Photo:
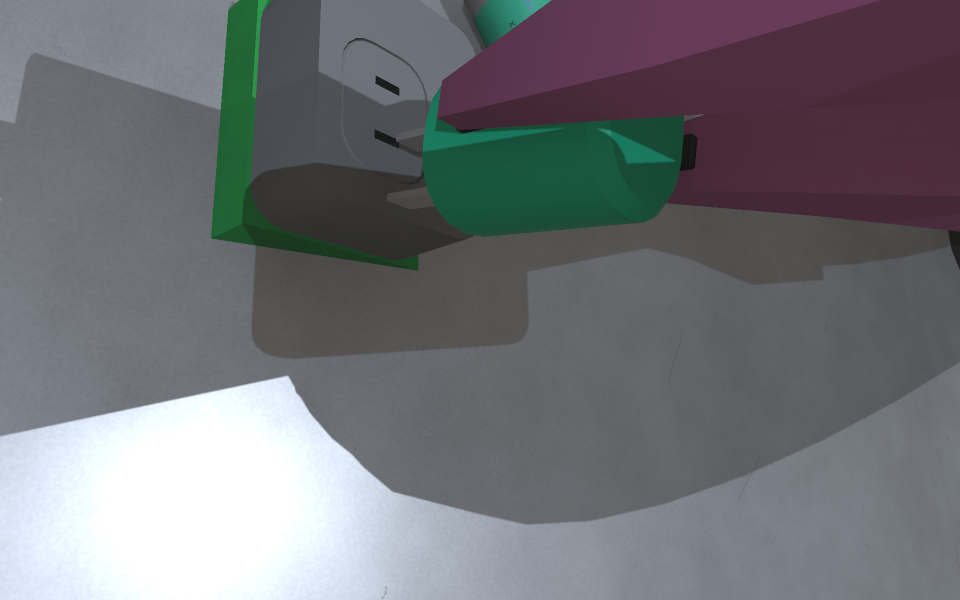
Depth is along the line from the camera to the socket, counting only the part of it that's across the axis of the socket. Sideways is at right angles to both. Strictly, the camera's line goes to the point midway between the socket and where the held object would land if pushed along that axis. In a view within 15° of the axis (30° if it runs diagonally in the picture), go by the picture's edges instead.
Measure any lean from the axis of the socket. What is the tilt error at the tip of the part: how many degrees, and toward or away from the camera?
7° away from the camera

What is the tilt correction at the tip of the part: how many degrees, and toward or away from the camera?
7° toward the camera

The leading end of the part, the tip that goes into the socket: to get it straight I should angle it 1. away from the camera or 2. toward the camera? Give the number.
2

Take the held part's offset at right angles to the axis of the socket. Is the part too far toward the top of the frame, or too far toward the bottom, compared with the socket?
Too far toward the bottom

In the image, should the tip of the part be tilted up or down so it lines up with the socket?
down

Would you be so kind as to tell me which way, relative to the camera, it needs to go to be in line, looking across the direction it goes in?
Away from the camera
